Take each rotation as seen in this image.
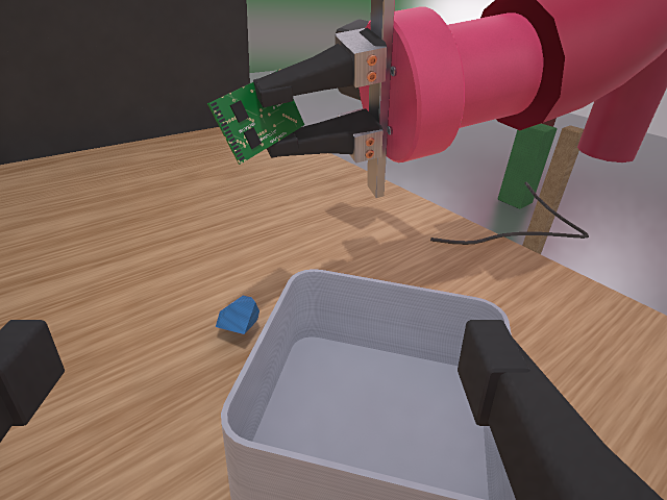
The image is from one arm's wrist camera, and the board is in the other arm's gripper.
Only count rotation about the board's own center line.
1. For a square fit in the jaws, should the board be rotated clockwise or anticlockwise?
clockwise
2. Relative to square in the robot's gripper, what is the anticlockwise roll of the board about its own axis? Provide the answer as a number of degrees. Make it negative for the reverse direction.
+29
